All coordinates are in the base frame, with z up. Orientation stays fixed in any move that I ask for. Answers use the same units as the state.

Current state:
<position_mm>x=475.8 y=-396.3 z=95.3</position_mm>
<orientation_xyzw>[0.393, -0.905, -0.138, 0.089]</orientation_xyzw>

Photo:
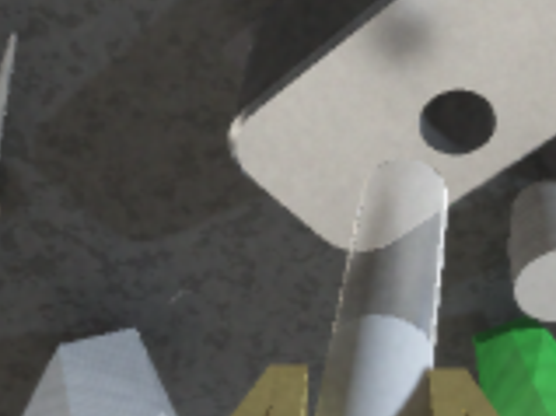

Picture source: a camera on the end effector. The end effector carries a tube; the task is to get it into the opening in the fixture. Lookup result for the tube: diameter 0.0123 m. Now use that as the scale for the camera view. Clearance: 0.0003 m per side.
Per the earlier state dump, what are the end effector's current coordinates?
x=475.8 y=-396.3 z=95.3
